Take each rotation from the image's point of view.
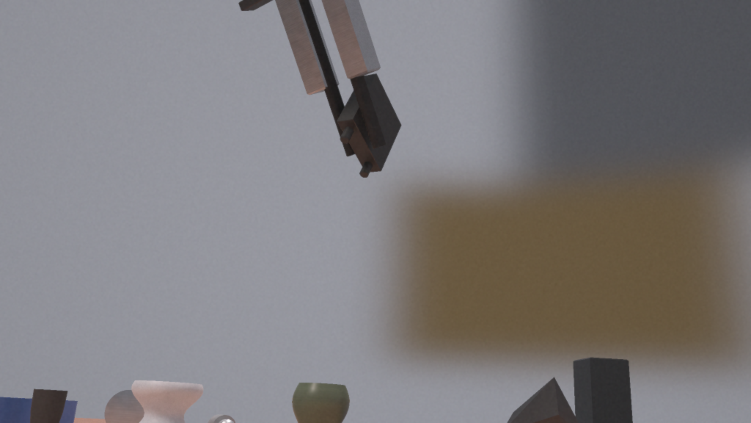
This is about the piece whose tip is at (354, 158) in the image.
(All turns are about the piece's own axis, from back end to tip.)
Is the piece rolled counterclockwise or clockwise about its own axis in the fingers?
Clockwise

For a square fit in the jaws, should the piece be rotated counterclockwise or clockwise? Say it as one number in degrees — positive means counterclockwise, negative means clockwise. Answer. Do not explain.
9

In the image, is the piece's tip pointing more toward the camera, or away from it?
Toward
